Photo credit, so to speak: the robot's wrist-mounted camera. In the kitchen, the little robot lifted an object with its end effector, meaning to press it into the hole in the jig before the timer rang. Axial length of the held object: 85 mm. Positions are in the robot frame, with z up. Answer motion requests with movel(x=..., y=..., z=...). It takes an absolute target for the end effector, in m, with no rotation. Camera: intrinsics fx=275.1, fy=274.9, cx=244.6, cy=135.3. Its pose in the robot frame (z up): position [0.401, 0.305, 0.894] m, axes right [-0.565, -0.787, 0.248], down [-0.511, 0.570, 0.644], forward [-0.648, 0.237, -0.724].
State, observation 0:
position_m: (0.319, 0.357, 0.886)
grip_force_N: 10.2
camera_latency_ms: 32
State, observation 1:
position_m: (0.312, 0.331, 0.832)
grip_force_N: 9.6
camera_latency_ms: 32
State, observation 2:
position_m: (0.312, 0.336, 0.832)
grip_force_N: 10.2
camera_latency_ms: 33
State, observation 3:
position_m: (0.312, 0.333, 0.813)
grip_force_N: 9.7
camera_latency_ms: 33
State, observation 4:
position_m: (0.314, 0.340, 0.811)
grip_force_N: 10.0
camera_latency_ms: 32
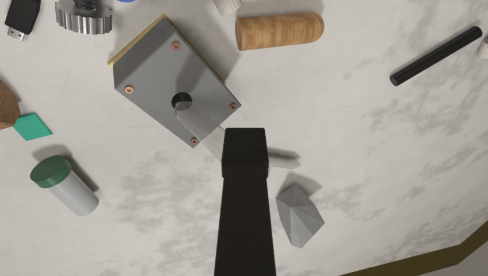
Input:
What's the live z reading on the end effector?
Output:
0.811
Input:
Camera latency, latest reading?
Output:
32 ms
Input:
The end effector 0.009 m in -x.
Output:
movel(x=0.305, y=0.340, z=0.811)
